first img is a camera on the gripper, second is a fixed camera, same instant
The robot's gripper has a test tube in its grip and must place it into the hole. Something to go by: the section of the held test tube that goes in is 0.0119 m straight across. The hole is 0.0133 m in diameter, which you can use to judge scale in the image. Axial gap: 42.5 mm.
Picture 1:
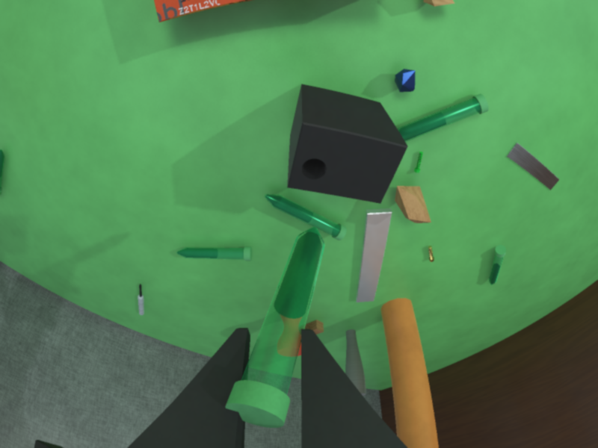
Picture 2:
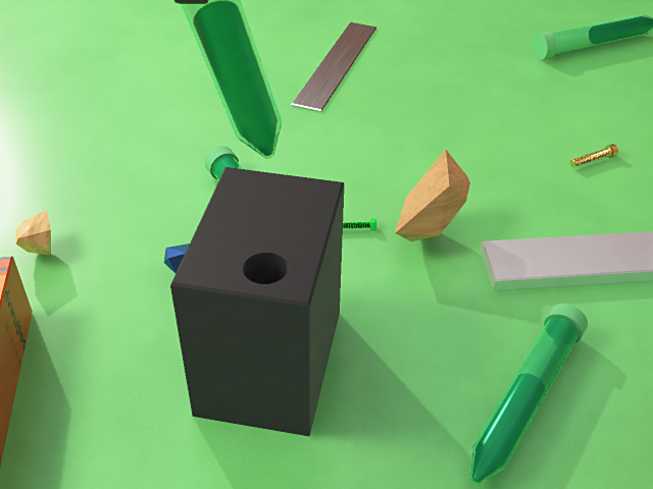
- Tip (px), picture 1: (314, 229)
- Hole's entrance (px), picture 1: (314, 169)
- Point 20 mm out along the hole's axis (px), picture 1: (315, 192)
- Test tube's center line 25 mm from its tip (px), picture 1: (302, 267)
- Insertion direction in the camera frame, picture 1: [0.00, -0.70, 0.72]
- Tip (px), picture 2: (268, 154)
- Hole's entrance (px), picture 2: (265, 268)
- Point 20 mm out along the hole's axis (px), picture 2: (262, 216)
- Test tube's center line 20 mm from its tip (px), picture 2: (247, 99)
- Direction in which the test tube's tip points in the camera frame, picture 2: [0.19, 0.56, 0.81]
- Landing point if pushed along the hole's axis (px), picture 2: (273, 271)
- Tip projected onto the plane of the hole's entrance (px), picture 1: (311, 173)

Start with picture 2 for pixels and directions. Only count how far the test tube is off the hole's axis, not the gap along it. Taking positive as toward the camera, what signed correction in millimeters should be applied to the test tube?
-1.7 mm

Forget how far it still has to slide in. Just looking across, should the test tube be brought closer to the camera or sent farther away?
farther away

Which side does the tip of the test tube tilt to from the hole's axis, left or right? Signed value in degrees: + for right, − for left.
+12.7

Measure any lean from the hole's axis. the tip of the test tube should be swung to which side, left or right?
left

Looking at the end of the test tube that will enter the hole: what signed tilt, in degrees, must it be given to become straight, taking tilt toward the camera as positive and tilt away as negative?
11.4°

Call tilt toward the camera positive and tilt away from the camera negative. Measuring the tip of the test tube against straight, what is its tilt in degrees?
-11.4°

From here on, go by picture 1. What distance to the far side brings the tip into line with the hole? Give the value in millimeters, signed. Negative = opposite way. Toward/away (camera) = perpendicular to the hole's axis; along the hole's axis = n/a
-2.4
